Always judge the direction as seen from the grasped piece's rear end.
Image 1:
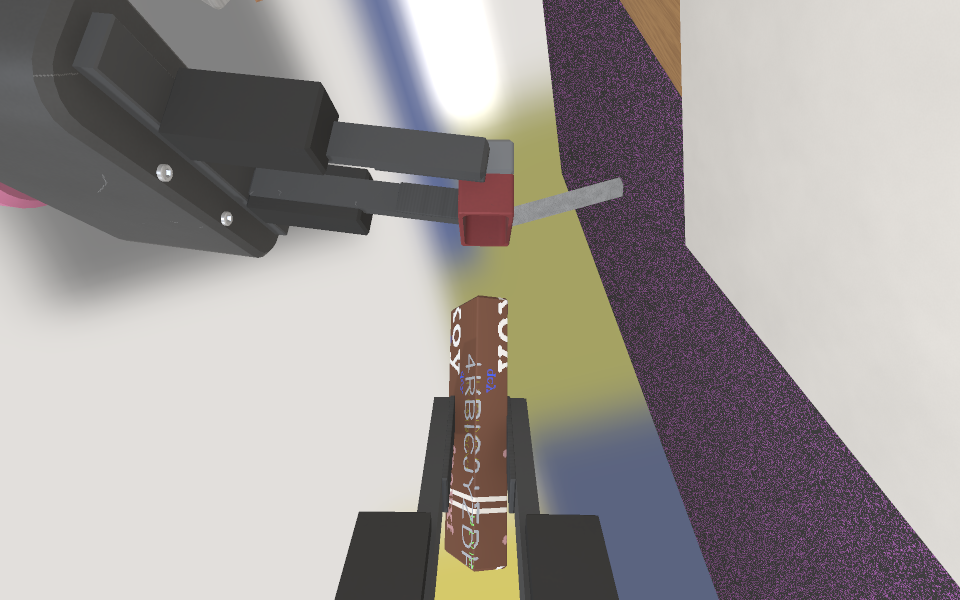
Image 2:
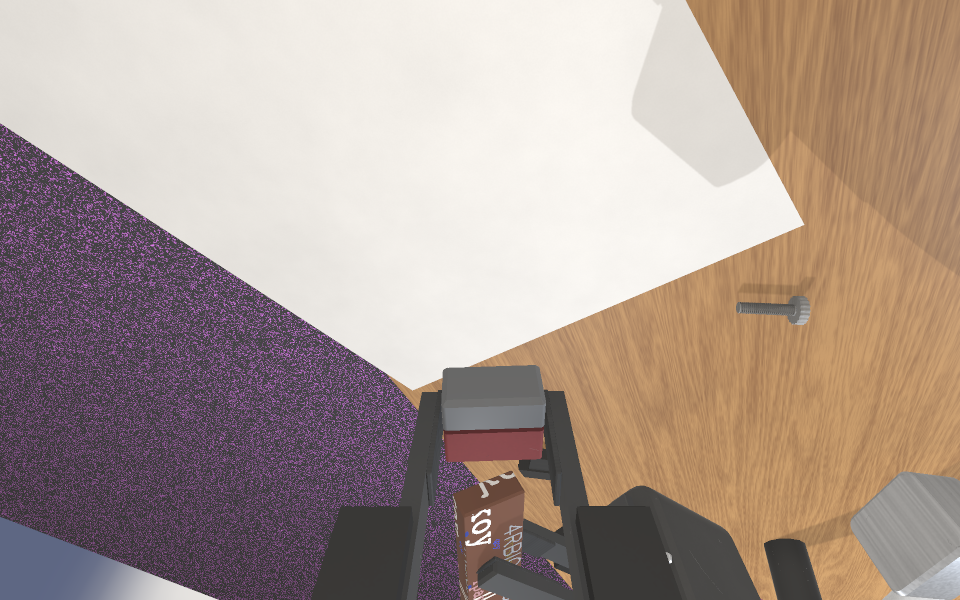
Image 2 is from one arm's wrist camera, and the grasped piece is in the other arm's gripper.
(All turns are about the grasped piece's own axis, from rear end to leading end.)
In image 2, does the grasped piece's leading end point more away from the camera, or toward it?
Toward
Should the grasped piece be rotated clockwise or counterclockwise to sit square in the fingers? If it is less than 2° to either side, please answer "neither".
Counterclockwise
